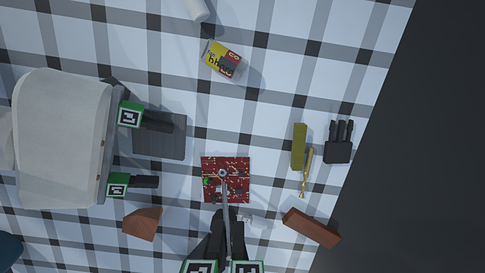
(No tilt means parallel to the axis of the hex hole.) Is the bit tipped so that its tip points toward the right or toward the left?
Its tip points toward the left.

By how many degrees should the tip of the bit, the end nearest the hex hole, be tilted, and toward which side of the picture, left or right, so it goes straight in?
9° to the right

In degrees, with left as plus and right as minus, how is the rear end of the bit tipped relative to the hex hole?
-9°

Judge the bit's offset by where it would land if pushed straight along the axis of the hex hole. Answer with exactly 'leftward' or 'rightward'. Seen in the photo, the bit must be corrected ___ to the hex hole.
leftward
